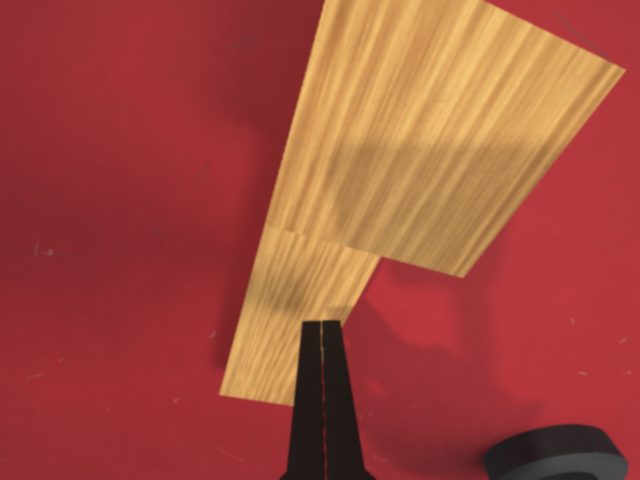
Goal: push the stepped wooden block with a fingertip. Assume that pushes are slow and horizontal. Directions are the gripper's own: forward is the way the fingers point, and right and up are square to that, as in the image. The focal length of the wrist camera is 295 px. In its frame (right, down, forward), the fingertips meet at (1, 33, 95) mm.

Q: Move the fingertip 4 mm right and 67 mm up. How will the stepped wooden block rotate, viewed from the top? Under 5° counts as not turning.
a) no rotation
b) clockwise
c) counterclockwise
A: a

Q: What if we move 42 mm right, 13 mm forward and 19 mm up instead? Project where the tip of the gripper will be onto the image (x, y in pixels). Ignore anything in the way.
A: (449, 266)
